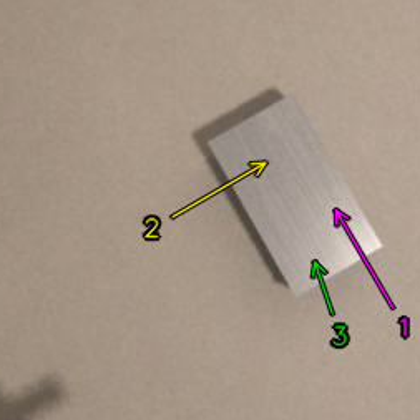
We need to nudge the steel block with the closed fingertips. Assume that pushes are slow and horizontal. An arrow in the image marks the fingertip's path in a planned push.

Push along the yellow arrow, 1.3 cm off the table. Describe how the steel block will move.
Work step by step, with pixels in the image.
The push goes from [172, 217] to [265, 163].
In the image, it goes mostly right.
The center of mass is at [295, 195].
The push's line passes above the center of mass.
Pushing right, above the center of mass, turns it clockwise.
Answer: It slides, and turns clockwise by about 35° (seen from above).
